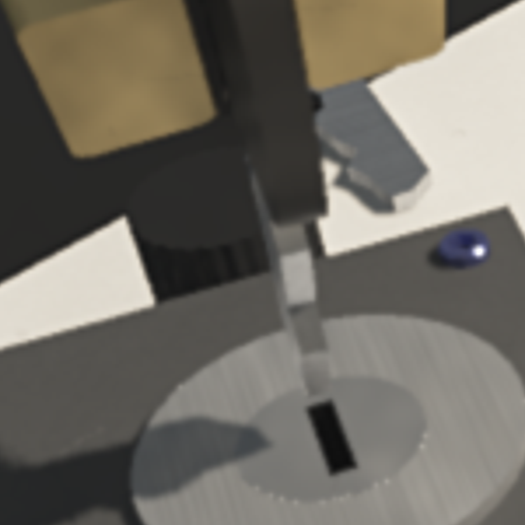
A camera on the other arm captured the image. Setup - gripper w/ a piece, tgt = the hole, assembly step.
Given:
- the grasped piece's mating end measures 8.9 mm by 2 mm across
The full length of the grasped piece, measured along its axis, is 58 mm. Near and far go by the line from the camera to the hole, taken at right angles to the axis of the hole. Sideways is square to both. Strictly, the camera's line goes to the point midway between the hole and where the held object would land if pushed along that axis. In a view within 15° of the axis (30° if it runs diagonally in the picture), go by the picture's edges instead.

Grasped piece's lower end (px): x=314, y=380
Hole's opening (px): x=331, y=437
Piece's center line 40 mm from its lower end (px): x=238, y=10
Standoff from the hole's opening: 6 mm
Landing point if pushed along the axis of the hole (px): x=331, y=436

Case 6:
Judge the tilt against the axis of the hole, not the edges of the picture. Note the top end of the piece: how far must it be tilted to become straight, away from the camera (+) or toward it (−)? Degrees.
18°

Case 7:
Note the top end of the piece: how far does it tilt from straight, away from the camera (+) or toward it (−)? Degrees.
-18°

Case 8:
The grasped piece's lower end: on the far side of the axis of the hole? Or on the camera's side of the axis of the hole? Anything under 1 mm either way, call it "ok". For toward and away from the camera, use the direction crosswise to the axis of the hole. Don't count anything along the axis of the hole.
ok

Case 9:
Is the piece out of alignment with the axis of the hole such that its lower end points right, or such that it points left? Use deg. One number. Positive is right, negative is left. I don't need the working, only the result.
-3
